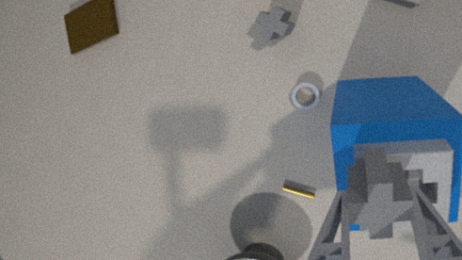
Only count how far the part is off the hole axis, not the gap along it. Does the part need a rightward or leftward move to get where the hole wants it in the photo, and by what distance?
Rightward, 13.1 mm
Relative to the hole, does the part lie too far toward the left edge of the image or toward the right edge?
It lies too far toward the left edge.
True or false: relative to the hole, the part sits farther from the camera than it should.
False
